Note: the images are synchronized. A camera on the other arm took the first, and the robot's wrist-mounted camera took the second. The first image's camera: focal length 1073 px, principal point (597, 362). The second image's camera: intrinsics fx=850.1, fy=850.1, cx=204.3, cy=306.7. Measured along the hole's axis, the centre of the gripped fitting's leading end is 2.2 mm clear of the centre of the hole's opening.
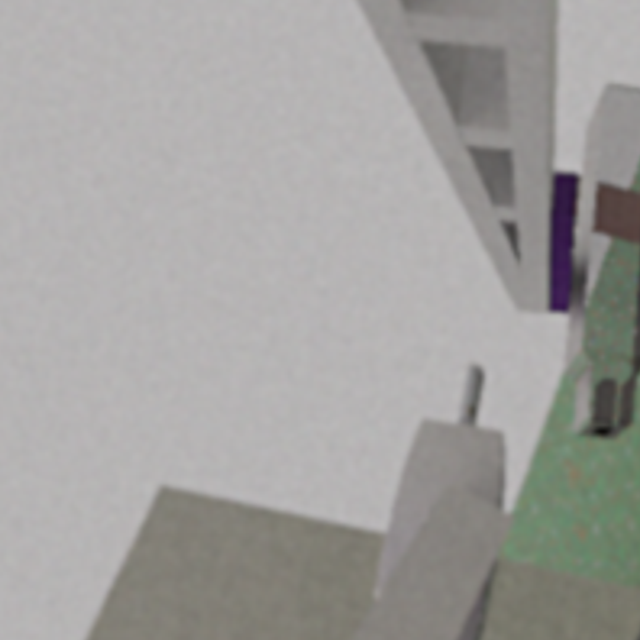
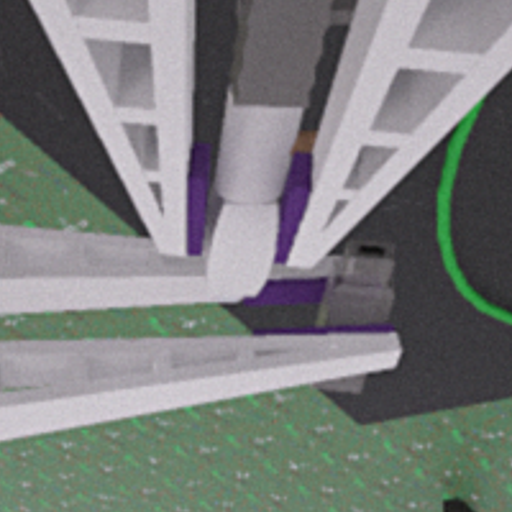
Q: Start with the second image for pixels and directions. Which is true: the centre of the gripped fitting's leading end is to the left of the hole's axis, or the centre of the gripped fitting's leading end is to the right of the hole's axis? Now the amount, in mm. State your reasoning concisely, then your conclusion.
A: Tip at (226, 298), hole at (372, 249)
Gap along the axis ≈ 2.2 mm
Pushed straight in, it lands at (225, 307)
Its miss has a component of 130.5 px left
Scale that way ≈ 6.03 px/mm
Offset = 130.5 / 6.03 = 21.6 mm
So: 21.6 mm left
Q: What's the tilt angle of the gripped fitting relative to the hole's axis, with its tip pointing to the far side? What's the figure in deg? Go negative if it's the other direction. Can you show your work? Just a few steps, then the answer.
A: If it were straight, the gripped fitting would be seen about 39° from end-on
It's seen about 36° from end-on
Its tail end leans 39 - 36 = 3° to the near side, so its tip points to the far side
So: 3
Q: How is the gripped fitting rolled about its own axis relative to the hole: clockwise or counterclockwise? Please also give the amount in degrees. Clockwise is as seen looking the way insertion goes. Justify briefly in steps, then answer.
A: Across its tip, its midline runs from (213, 298) to (238, 298)
Matched to the hole, that would run from (213, 297) to (238, 300)
So it's rolled about 9° counterclockwise
So: 9° counterclockwise
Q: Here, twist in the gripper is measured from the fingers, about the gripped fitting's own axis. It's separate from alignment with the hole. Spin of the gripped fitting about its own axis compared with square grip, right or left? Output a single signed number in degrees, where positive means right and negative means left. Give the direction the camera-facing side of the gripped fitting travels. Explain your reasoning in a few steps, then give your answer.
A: Across its tip, its midline runs from (213, 298) to (238, 298)
Square in the fingers, that would run from (213, 297) to (238, 300)
So it's rolled about 9° right
So: 9
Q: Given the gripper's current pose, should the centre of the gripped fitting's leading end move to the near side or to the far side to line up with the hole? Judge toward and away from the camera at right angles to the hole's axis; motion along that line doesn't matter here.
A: Far side
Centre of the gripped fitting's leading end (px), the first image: (476, 370)
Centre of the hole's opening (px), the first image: (602, 431)
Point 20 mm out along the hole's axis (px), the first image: (587, 622)
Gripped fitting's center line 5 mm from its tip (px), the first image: (466, 429)
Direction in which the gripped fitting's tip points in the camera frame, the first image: [0.14, -0.95, 0.26]
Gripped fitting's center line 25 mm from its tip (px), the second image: (247, 191)
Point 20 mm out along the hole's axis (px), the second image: (399, 161)
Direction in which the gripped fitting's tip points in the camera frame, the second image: [-0.10, 0.57, 0.81]
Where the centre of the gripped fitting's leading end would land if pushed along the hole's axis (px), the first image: (479, 345)
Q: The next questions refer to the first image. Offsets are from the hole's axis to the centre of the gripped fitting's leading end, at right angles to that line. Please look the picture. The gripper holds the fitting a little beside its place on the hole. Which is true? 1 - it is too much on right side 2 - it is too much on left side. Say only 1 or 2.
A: 2
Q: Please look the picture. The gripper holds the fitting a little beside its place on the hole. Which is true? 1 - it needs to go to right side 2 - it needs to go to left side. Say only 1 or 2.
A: 1
